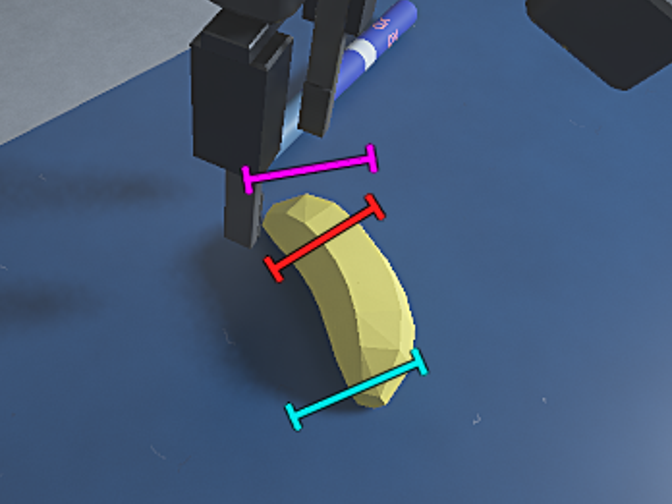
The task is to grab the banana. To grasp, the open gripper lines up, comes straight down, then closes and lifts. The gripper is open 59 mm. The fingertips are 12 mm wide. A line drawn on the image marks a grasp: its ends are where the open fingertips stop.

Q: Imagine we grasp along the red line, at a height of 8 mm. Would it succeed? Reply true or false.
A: true
